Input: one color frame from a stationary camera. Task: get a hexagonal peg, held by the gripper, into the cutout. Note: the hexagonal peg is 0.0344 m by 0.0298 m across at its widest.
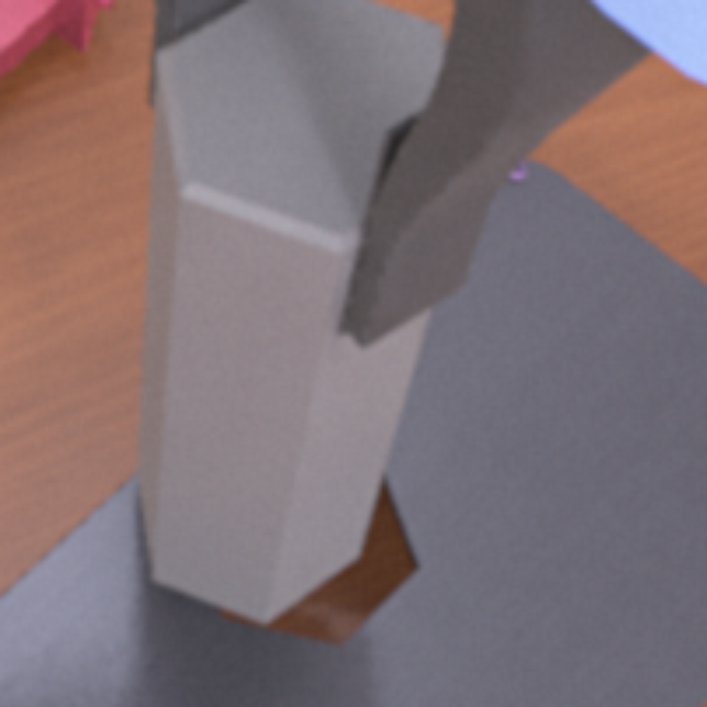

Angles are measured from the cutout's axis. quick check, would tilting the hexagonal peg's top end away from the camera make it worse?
no
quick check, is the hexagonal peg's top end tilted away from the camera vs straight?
no
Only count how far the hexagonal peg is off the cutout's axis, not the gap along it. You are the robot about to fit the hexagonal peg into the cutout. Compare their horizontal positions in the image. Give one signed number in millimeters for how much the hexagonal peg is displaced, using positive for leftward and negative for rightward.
+9 mm
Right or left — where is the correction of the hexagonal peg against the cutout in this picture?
Right
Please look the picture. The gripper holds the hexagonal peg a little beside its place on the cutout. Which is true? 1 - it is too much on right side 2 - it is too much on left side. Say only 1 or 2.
2
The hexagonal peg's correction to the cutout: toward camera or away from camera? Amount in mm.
Toward camera, 1 mm.
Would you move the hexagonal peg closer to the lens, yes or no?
Yes
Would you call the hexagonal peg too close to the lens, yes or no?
No
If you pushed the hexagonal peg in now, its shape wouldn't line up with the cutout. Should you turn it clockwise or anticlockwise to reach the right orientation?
Turn it anticlockwise.
